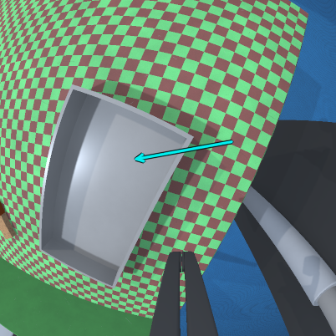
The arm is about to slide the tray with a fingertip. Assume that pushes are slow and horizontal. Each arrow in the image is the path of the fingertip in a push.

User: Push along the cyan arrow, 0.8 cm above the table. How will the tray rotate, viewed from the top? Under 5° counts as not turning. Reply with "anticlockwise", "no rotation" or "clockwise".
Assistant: anticlockwise
